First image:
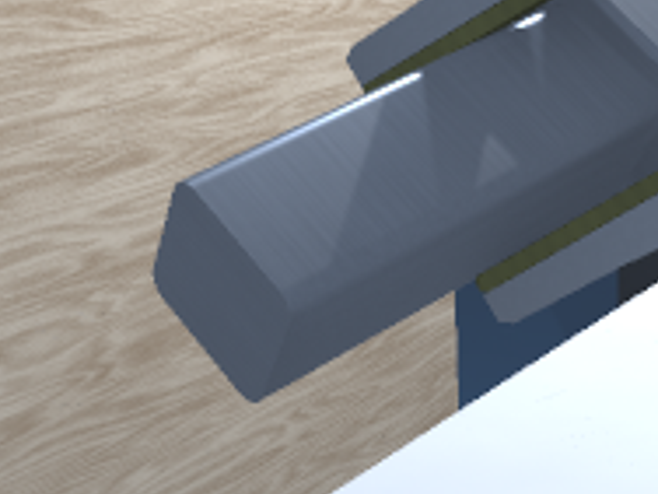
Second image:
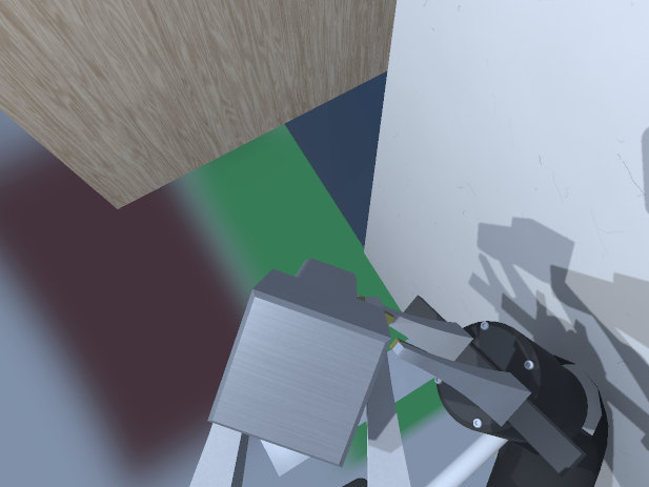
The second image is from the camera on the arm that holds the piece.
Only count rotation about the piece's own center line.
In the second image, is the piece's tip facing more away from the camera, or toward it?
away
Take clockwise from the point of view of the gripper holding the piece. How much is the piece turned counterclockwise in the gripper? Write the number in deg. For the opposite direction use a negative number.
-20
